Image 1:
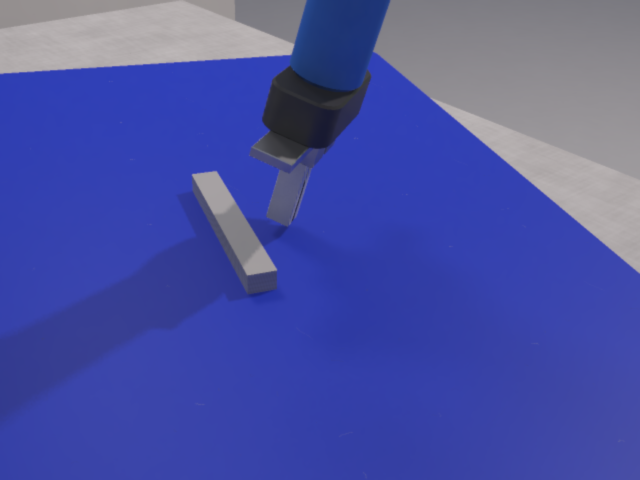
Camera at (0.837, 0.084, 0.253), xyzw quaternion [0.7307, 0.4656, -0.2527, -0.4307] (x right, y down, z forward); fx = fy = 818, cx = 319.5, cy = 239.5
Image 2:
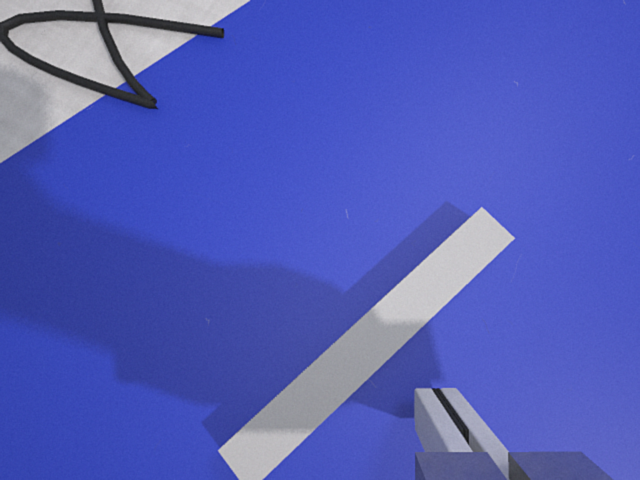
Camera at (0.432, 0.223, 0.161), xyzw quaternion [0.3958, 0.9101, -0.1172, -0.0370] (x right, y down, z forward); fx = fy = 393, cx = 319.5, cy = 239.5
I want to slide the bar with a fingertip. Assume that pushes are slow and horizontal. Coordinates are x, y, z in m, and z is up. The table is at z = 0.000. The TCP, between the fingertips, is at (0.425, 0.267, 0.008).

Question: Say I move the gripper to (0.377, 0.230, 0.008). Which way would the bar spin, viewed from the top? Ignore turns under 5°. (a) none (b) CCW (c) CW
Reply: b

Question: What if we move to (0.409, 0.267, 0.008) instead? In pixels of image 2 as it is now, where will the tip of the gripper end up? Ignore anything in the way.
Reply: (462, 374)
